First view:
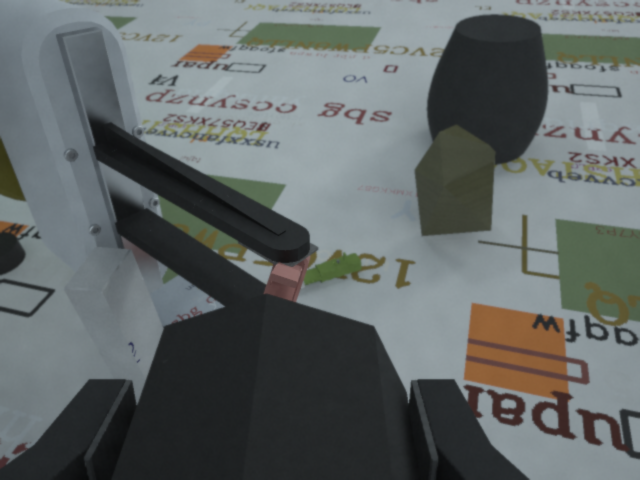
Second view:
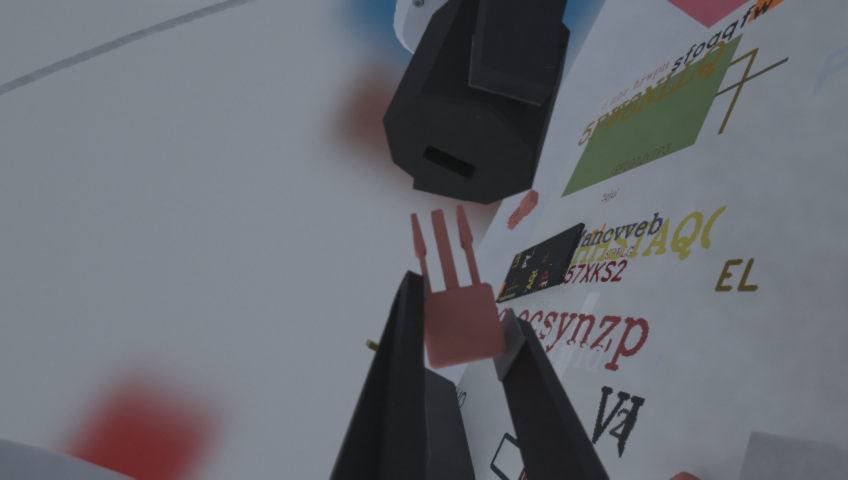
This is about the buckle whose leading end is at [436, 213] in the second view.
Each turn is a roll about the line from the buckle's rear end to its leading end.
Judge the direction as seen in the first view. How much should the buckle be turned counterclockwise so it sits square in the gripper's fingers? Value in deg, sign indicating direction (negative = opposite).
18.0
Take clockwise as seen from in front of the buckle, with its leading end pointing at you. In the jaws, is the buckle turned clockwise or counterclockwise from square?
clockwise
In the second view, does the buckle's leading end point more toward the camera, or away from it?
away
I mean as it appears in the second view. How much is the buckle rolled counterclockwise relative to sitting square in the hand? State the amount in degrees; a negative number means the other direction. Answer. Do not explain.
18.0
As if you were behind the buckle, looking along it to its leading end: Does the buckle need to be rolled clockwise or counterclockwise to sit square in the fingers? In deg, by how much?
18.0° clockwise
